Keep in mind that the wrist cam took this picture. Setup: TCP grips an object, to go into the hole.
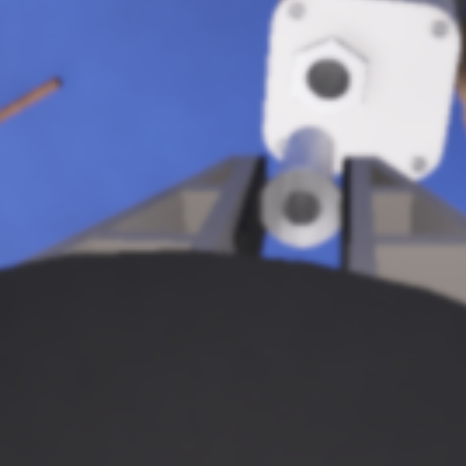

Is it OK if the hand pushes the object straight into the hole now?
Not yet. Tilt the object's back end 2 degrees left and 8 degrees to the far side, pivoting on its tip. Then push it straight in.
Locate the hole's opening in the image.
(328, 79)
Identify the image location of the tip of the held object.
(310, 149)
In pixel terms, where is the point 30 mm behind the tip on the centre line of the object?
(301, 206)
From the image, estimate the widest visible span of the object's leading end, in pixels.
52 px
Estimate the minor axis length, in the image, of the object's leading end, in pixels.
48 px
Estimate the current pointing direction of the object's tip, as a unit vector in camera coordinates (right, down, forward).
[0.00, -0.23, 0.97]
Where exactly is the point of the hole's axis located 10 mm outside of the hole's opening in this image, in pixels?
(323, 94)
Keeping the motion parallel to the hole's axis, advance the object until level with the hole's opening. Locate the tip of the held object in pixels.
(329, 79)
